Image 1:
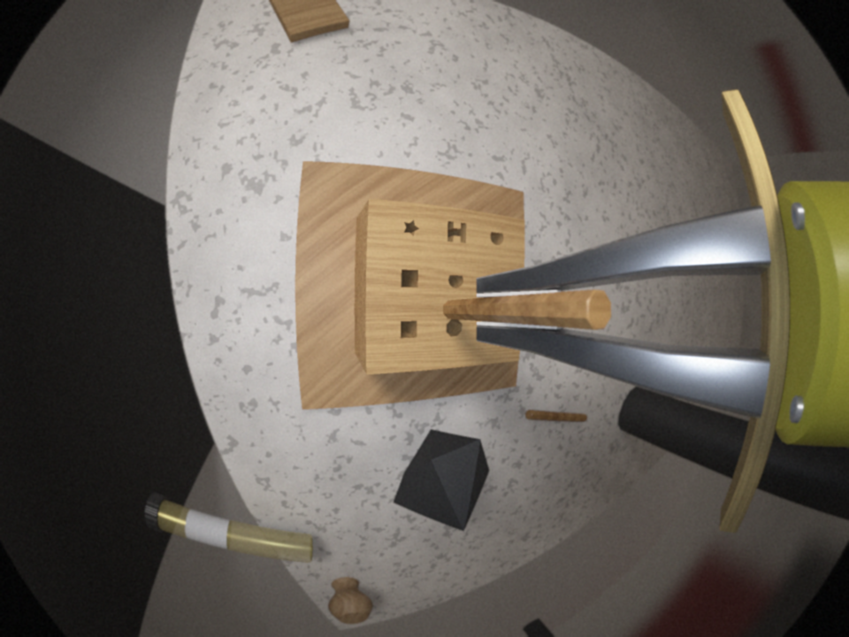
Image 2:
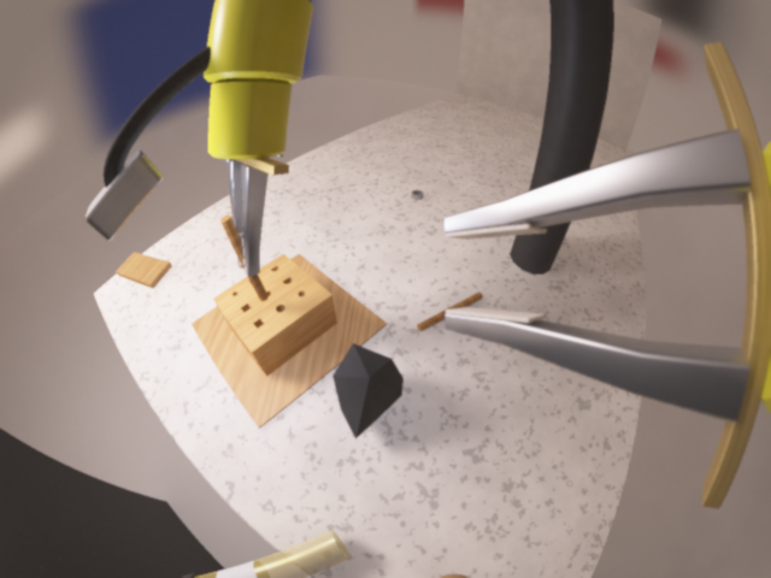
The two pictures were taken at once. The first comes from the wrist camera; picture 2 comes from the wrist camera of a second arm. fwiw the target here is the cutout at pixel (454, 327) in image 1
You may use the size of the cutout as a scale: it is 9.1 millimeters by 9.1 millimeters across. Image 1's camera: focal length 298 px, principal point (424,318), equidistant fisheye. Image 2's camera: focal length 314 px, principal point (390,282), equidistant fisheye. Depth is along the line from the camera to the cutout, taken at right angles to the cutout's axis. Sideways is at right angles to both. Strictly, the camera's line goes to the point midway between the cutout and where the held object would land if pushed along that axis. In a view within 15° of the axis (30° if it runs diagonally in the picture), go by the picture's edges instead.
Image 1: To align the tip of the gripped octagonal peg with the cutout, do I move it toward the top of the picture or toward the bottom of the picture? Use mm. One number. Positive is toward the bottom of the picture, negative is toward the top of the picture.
8.4

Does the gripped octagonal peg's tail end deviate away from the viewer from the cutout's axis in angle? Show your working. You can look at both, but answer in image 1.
Leading end at (451,309)
50 mm back along its center line: (508,309)
If it were straight, that would be at (515,323)
The difference has a component of 10.0 px toward the viewer
At about 2.39 px/mm, that's 10.0 / 2.39 = 4.2 mm
Its tail end leans asin(4.2 / 50) = 5° that way, so its leading end points away from the viewer
Answer: no

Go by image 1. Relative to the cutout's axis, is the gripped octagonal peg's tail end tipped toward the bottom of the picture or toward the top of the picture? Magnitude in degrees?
4° up

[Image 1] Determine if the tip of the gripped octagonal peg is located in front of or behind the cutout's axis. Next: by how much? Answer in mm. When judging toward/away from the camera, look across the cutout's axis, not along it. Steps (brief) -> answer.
Image 1: leading end at (451,309), cutout at (454,327)
Image 2: leading end at (264,298), cutout at (280,308)
Let g be the gap along the axis, d the offset away from image 1's camera, and s the offset downward in image 1
s ≈ -8.4 mm
In image 1 it looks -4.3 mm out along the axis: 0.46 g + 0.89 d + 0.05 s = -4.3
In image 2 it looks 13.9 mm out along the axis: 0.67 g + 0.03 d - 0.74 s = 13.9
Solving: g = 11.9 mm, d = -10.5 mm
Answer: 10.5 mm in front

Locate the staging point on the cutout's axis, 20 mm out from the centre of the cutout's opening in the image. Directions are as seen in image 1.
(472,334)

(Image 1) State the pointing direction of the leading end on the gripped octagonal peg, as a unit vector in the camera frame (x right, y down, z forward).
[-0.29, -0.03, 0.96]

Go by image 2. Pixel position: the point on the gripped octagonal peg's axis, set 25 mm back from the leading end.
(254,278)

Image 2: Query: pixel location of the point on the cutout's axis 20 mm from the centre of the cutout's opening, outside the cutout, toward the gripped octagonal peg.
(275,294)

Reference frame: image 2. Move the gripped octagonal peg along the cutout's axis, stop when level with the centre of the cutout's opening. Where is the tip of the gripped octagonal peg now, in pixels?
(267,306)

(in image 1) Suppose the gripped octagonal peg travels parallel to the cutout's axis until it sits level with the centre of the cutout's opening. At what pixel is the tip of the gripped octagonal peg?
(441,307)
